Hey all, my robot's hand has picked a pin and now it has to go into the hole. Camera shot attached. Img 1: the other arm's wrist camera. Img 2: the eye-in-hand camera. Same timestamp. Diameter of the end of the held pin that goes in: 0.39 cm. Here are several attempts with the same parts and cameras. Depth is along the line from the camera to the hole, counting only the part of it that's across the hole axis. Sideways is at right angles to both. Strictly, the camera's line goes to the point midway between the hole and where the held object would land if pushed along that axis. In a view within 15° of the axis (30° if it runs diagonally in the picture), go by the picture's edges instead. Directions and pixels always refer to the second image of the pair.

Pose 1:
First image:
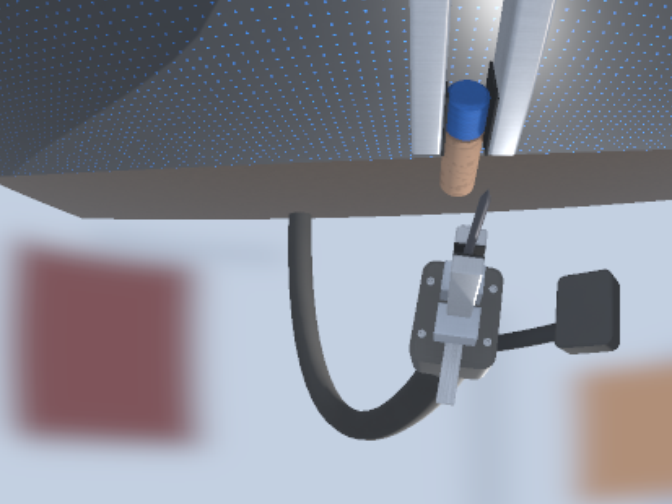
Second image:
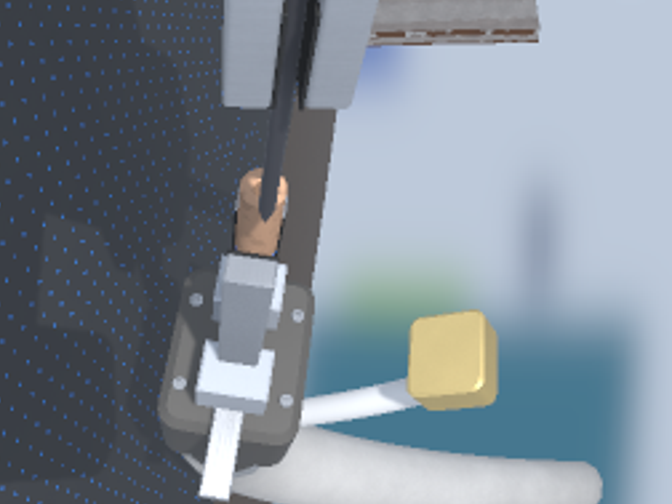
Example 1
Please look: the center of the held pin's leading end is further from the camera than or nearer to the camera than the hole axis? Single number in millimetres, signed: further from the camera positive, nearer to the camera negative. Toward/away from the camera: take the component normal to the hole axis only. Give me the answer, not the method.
-10.4
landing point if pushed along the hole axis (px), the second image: (264, 227)

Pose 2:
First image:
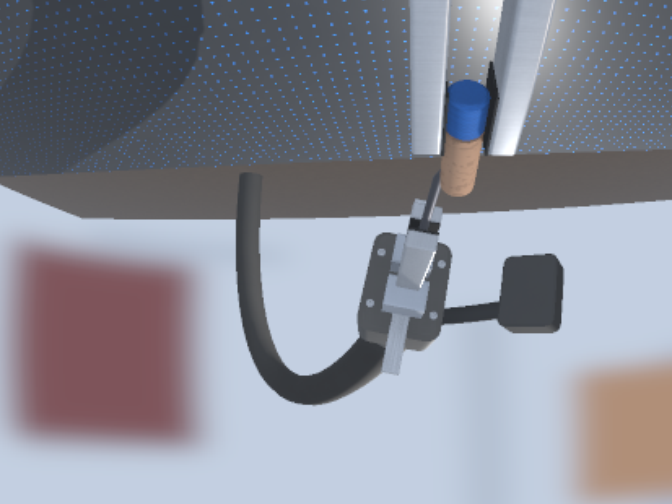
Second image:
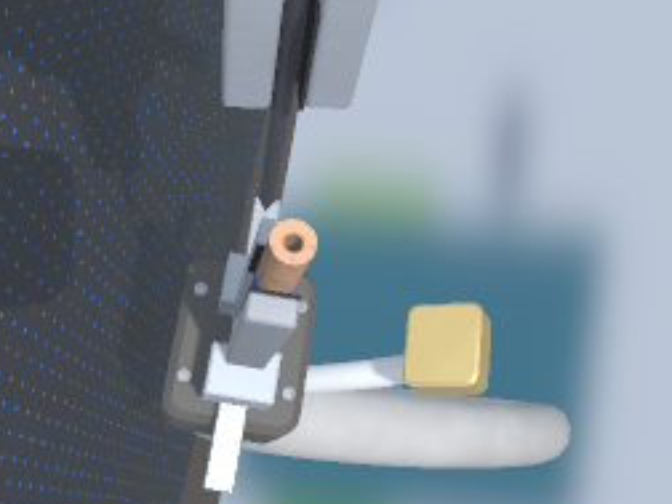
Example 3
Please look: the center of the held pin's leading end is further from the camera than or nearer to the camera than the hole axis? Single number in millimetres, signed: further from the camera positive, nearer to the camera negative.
2.9
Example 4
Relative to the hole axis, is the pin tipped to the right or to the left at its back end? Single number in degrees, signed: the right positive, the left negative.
-5
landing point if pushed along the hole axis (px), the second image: (263, 217)
